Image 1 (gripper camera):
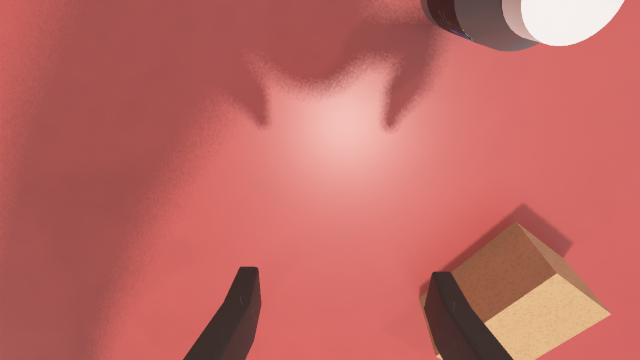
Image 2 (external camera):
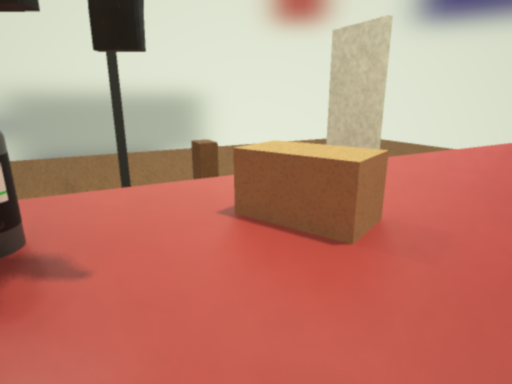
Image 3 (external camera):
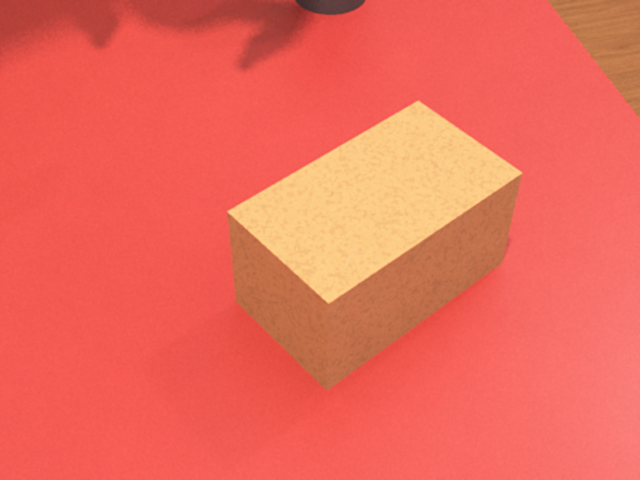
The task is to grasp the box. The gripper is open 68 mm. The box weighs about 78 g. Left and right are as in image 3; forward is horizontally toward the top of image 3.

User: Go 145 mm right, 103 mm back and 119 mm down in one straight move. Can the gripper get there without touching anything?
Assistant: No.
